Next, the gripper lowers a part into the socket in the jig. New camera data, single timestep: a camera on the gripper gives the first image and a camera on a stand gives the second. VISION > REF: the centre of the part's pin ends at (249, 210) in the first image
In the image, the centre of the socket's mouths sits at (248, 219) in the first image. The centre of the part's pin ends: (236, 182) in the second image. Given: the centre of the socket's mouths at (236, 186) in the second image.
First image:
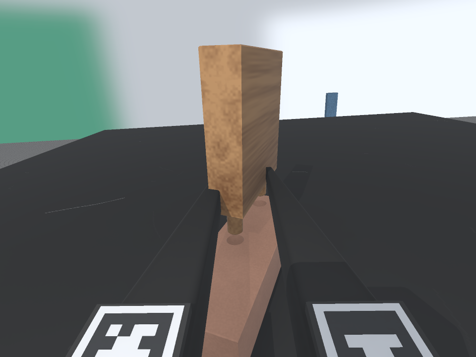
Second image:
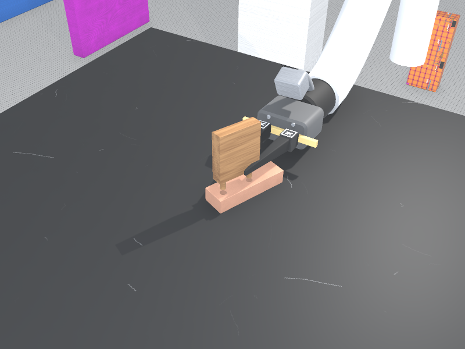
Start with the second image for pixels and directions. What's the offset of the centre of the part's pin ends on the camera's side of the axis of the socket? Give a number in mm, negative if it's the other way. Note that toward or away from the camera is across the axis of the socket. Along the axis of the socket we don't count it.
0.0
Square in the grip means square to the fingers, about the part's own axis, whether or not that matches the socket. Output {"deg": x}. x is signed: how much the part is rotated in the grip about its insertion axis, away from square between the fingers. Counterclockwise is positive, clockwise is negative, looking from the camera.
{"deg": -20.5}
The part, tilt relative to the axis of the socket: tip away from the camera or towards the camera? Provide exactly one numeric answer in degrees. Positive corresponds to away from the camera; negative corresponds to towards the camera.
-4.1
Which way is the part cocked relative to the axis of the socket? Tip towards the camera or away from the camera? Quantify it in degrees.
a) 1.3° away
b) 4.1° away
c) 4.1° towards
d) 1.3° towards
c
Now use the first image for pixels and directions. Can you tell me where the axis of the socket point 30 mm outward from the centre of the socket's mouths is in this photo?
(246, 163)
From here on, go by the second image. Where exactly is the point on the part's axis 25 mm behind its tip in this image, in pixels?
(236, 164)
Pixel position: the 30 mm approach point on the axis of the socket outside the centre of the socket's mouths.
(236, 165)
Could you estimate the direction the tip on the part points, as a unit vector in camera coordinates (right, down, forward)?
[0.00, 0.82, 0.58]
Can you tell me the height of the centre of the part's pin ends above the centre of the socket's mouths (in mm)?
5.2
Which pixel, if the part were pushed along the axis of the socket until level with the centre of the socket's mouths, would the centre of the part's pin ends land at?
(236, 186)
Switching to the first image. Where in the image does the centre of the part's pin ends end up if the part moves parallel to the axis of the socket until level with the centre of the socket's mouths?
(249, 219)
